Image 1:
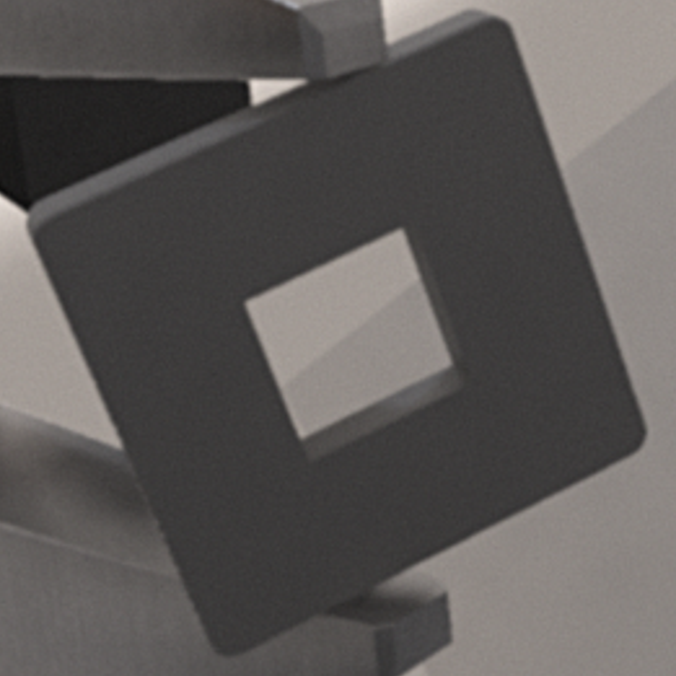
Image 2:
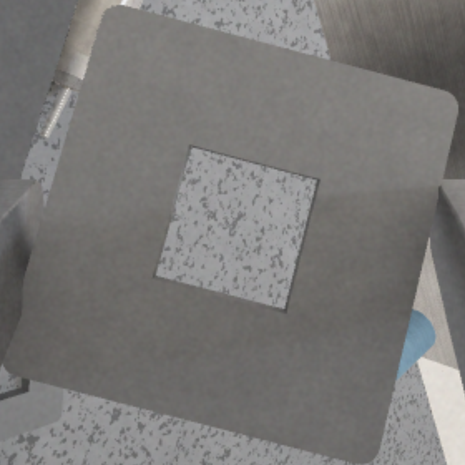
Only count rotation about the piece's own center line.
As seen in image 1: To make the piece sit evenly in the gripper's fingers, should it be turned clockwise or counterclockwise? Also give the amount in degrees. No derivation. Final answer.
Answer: clockwise, 15 degrees

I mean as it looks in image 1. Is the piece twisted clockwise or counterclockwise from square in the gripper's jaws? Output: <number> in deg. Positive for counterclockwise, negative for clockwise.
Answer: 15

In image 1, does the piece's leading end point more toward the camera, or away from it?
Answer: toward
